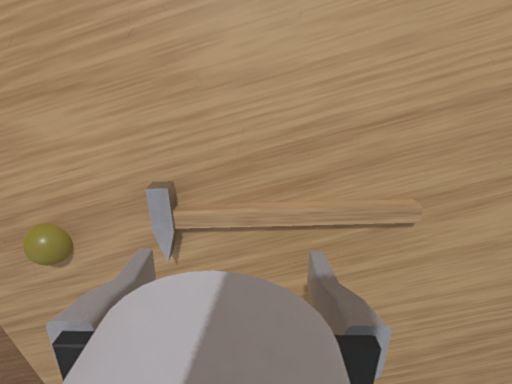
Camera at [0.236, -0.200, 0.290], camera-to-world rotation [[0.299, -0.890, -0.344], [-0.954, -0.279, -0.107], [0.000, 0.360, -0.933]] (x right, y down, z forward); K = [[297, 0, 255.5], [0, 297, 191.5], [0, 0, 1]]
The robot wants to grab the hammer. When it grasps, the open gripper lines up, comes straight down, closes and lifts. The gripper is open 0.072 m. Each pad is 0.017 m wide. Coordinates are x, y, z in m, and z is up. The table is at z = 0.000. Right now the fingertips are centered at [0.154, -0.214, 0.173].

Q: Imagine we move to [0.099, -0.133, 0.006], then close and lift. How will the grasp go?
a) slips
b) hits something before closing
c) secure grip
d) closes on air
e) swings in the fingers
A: c

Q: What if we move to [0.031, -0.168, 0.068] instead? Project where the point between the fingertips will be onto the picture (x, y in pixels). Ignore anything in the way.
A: [156, 293]

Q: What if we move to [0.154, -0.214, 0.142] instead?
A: [235, 233]

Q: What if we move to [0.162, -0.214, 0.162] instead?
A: [238, 239]

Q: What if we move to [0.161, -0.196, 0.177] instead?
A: [195, 248]

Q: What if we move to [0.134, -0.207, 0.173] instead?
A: [207, 294]

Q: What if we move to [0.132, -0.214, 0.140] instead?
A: [225, 262]

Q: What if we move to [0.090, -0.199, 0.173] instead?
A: [173, 354]

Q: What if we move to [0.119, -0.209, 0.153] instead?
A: [209, 292]
